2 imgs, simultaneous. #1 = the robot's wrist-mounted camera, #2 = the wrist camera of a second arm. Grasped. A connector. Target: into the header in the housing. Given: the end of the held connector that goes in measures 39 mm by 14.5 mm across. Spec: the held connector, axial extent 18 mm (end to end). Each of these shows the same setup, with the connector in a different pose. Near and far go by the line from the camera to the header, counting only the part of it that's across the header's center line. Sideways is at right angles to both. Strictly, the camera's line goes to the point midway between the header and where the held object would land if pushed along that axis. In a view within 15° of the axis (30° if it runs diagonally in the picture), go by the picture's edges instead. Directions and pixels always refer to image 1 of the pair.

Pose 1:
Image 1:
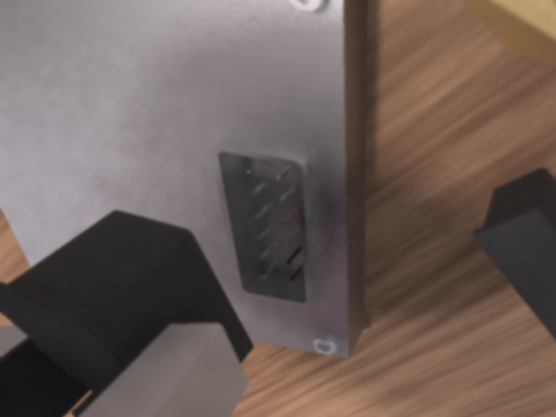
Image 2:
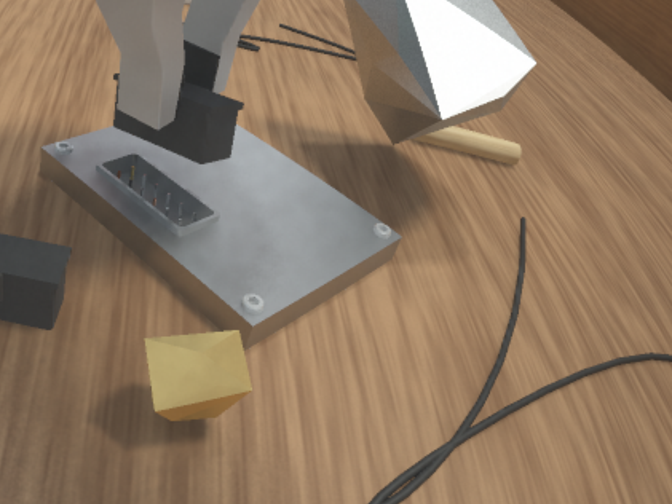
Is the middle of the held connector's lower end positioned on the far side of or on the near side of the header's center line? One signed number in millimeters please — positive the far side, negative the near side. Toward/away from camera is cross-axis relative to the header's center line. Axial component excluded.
5.4
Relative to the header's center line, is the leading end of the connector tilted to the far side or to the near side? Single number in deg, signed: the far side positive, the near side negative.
-12
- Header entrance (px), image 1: (266, 235)

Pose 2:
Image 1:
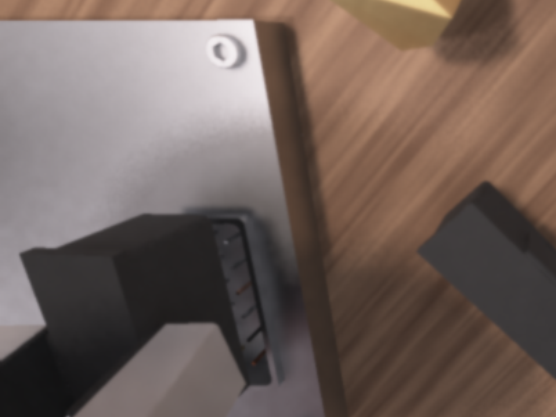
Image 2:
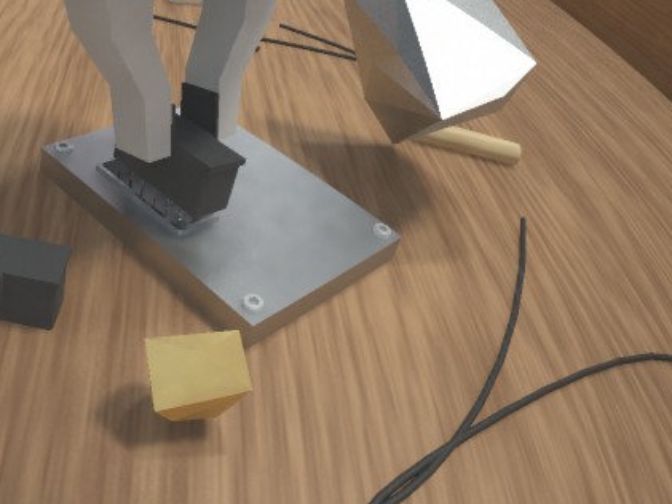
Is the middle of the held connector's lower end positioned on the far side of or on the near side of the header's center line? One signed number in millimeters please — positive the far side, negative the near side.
-3.3
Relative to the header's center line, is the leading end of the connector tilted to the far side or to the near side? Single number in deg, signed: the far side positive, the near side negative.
-4
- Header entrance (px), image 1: (221, 309)

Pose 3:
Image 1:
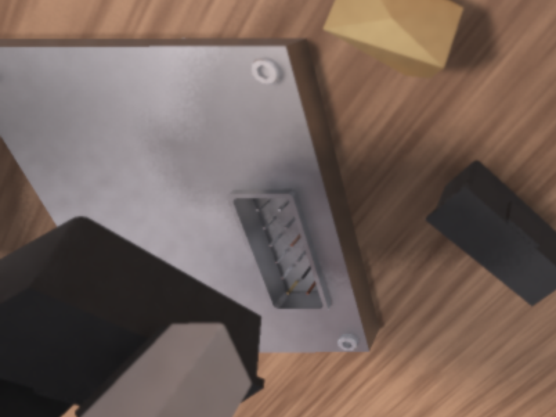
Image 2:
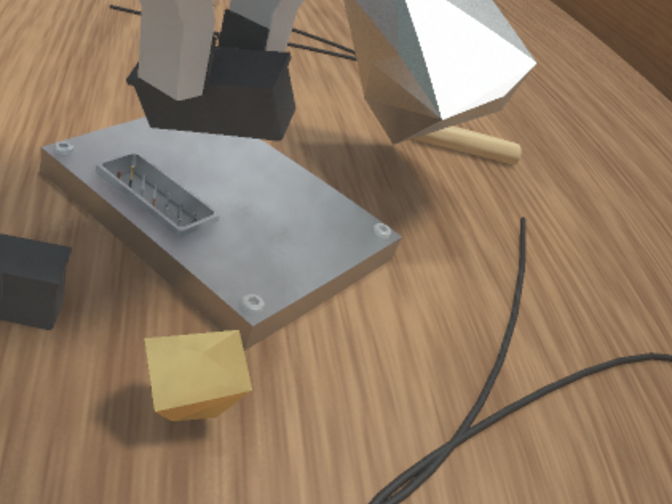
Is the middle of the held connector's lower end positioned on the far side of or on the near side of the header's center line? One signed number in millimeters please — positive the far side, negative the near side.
-14.0
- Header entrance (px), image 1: (281, 257)

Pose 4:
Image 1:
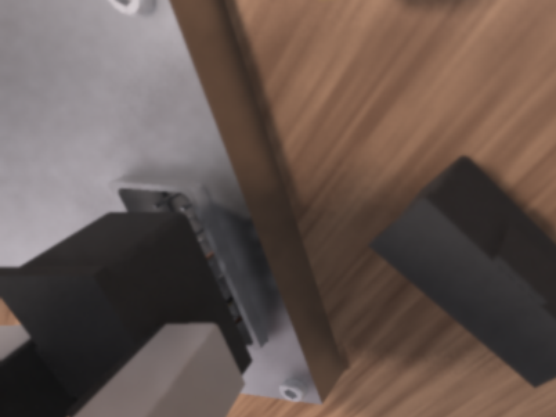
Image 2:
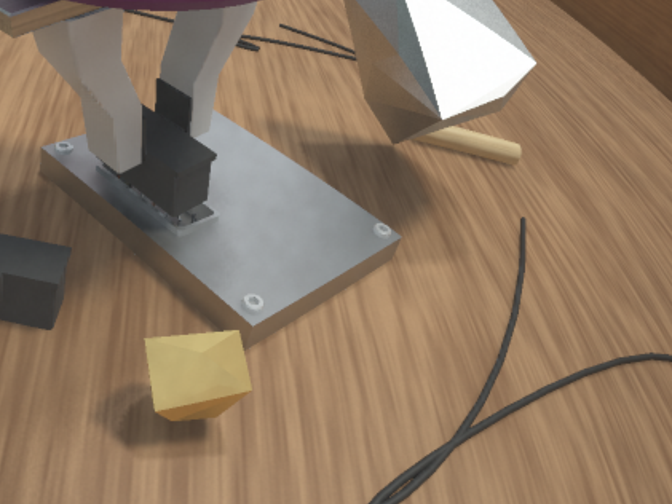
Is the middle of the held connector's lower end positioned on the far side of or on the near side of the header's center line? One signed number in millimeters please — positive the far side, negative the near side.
-0.9
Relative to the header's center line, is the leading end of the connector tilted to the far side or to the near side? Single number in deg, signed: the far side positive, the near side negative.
7
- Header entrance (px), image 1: (191, 274)
